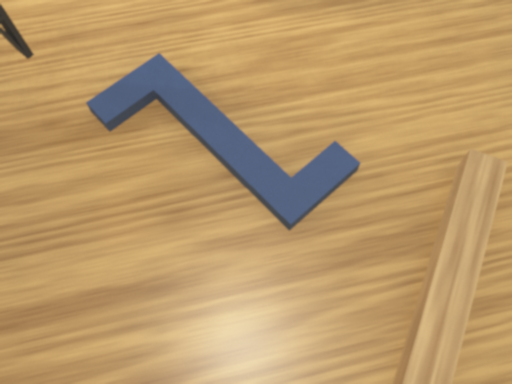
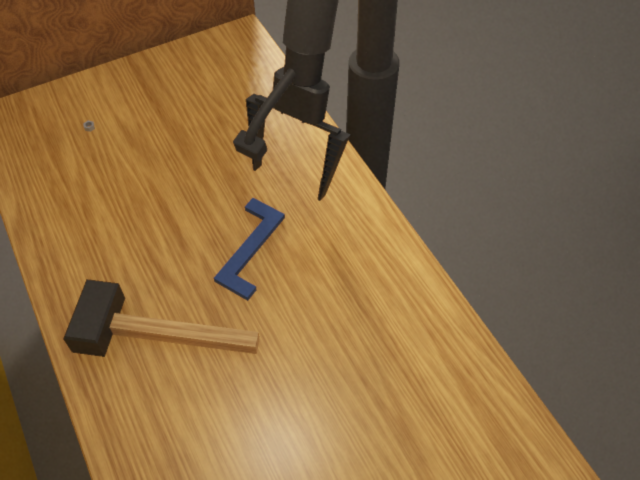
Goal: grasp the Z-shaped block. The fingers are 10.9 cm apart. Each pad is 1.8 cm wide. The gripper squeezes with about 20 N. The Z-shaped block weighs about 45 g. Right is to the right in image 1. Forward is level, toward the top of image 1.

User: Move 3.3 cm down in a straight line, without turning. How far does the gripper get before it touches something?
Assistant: All the way
